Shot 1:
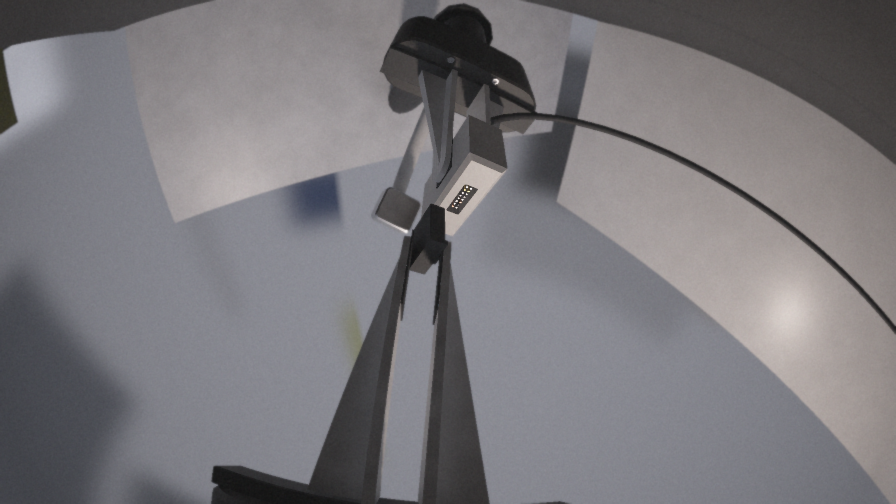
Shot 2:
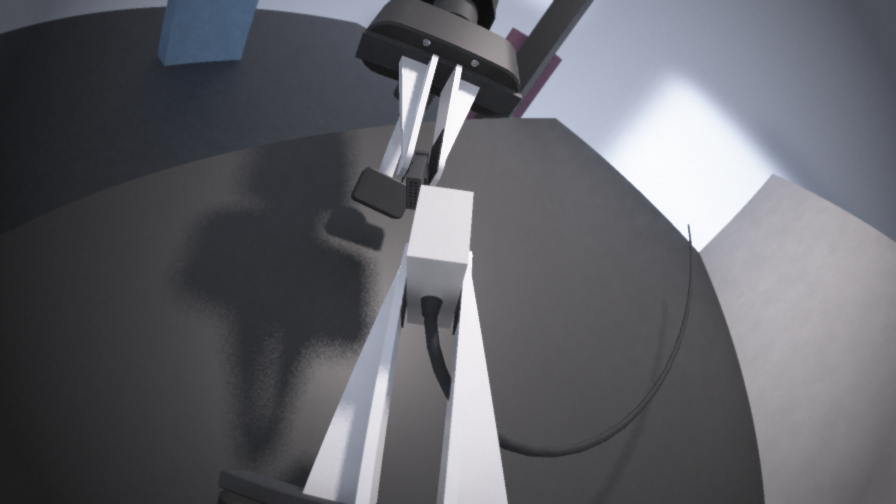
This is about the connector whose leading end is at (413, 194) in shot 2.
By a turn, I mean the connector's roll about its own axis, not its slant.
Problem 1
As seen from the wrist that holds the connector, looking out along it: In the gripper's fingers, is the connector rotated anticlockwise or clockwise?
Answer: Clockwise
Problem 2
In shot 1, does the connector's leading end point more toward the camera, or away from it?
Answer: Away
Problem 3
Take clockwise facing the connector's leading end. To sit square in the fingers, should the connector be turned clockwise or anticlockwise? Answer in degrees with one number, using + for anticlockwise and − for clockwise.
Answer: -20
